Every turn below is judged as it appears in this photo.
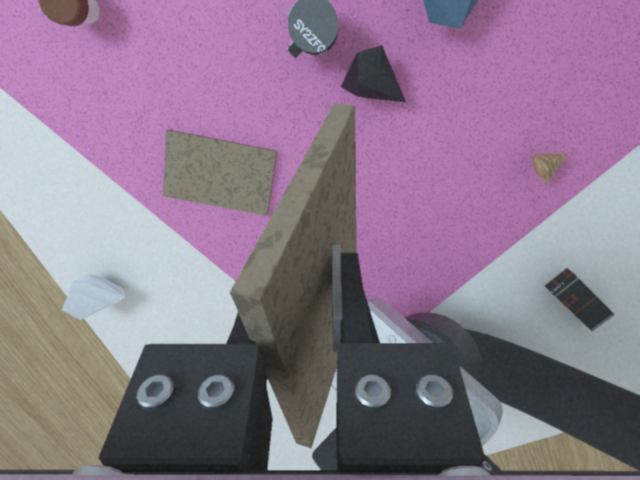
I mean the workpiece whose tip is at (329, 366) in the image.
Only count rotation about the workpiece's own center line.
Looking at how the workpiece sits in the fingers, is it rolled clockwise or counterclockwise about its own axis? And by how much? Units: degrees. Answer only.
Clockwise, 17.9 deg
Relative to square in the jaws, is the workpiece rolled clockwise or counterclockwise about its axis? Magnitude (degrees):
Clockwise, 17.9 deg
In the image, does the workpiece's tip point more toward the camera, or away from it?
Away
